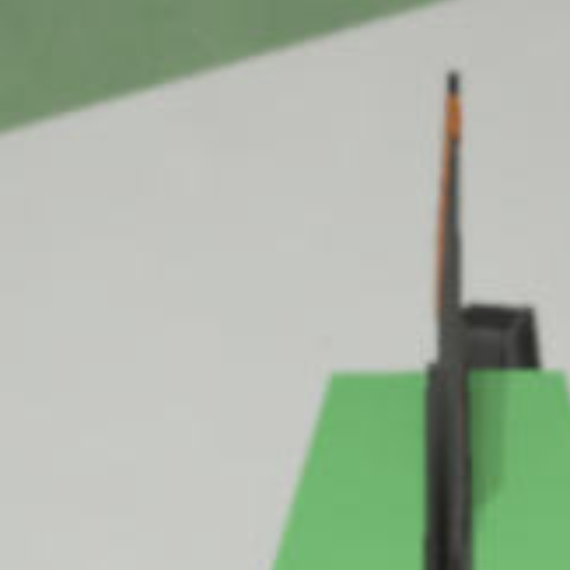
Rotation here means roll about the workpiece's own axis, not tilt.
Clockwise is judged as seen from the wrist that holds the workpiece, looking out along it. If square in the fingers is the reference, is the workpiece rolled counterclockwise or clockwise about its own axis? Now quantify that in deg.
clockwise, 4 degrees
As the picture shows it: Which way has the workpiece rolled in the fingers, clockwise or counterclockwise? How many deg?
clockwise, 4 degrees
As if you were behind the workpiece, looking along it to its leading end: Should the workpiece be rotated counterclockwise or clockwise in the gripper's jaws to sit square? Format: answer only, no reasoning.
counterclockwise
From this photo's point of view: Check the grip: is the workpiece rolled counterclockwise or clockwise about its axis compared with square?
clockwise
